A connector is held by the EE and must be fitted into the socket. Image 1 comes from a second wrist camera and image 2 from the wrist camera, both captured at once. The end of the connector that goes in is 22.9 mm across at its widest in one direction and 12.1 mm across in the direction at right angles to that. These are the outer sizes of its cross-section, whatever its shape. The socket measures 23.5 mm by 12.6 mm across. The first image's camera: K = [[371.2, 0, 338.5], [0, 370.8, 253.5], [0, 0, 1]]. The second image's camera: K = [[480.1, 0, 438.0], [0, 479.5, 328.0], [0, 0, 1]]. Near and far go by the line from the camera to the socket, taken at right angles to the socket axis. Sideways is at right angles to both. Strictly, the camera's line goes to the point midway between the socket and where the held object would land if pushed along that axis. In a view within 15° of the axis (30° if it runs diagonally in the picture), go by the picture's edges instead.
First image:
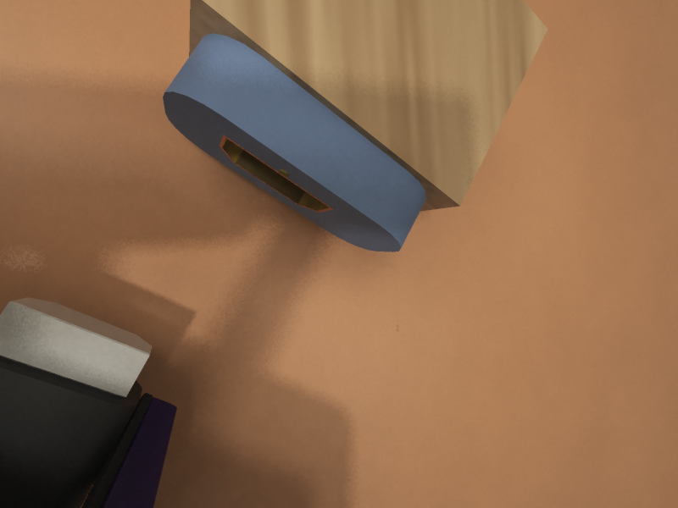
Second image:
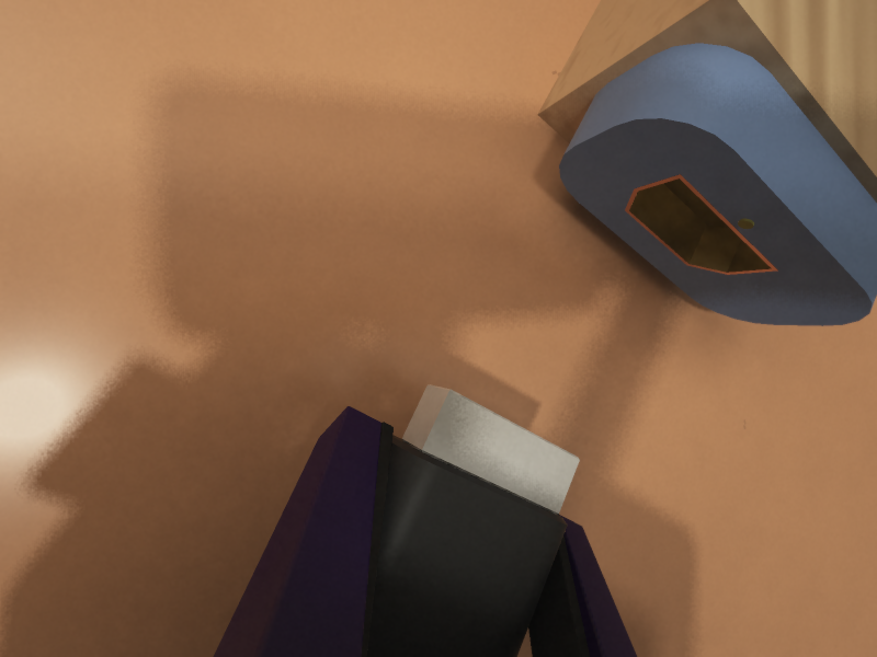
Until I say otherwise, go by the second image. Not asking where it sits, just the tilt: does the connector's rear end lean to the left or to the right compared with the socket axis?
Right
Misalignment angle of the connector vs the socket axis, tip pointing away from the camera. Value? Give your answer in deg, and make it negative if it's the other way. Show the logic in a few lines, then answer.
If it were straight, the connector would be seen about 87° from end-on
It's seen about 85° from end-on
Its rear end leans 87 - 85 = 2° nearer to the camera, so its tip points further from the camera
Answer: 2
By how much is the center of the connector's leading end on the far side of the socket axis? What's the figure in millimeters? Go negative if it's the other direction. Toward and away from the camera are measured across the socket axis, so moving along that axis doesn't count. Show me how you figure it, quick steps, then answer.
The second image: tip at (496, 418), socket at (691, 232)
The first image: tip at (91, 323), socket at (273, 179)
Let g be the gap along the axis, d the offset away from the second image's camera, and s the offset to the right in the second image
s ≈ -13.9 mm
In the second image it looks 32.1 mm out along the axis: 0.86 g + 0.51 d + 0.05 s = 32.1
In the first image it looks -14.8 mm across the axis (right is positive): 0.52 d + 0.86 s = -14.8
Solving: g = 41.4 mm, d = -5.5 mm
Answer: -5.5
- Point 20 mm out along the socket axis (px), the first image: (223, 262)
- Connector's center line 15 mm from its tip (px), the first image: (44, 401)
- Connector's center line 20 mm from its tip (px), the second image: (437, 554)
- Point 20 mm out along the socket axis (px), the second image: (641, 340)
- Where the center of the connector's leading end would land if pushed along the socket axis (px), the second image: (614, 184)
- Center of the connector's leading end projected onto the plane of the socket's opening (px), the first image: (209, 142)
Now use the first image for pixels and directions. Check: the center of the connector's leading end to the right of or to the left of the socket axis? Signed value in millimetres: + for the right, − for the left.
-14.5
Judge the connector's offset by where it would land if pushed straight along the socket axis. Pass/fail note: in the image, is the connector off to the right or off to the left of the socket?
Off to the left
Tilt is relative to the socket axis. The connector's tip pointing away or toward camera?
away
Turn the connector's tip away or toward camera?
toward
